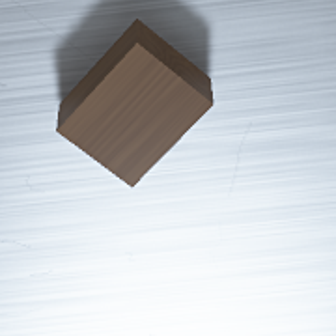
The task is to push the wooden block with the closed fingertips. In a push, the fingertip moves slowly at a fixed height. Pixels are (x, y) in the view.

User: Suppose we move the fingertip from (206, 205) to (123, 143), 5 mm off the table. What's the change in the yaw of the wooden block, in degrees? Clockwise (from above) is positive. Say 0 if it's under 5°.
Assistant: 38
